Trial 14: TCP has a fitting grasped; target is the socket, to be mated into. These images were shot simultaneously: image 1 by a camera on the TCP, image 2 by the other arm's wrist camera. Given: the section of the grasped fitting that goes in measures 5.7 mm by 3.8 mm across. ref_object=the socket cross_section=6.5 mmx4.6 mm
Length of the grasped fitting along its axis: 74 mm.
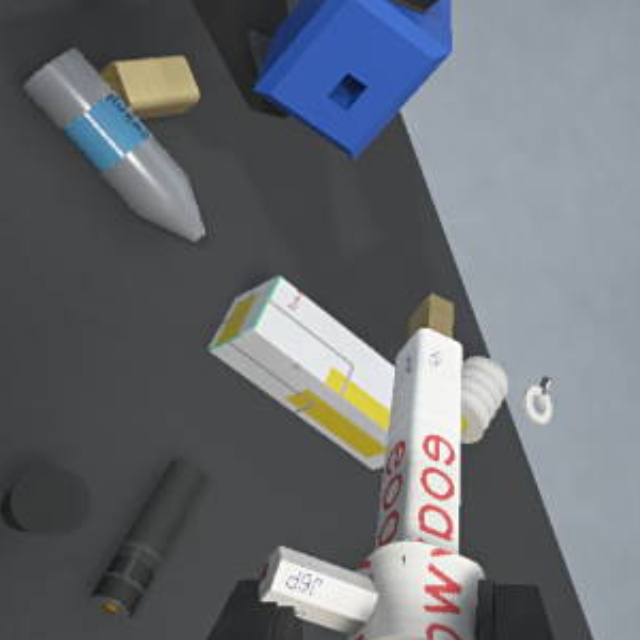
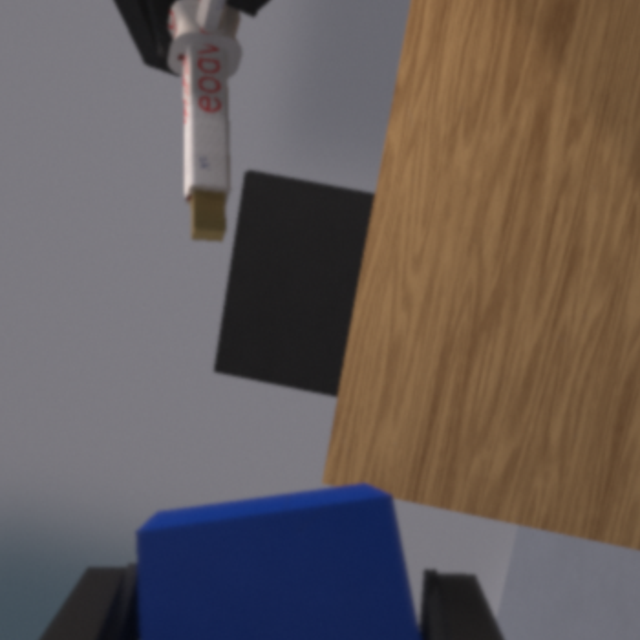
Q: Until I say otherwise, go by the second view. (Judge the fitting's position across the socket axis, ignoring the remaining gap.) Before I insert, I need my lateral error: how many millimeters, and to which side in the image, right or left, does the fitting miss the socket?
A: 5.6 mm, left
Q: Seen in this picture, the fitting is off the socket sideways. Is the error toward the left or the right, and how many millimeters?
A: Toward the left, 5.6 mm
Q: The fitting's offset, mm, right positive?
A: -5.6 mm
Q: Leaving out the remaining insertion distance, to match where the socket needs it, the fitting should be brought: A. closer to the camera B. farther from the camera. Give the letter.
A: A
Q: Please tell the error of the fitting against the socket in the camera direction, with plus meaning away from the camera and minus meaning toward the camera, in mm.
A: +17.4 mm
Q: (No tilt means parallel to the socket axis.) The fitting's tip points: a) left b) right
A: a
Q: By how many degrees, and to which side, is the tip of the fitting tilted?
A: 4° to the left
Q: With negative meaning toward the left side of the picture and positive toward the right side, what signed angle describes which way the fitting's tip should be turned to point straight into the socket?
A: +4°
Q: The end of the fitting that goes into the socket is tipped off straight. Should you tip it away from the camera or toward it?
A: away
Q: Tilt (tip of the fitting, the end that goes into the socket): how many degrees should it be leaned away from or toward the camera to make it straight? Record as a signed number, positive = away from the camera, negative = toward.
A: 2°
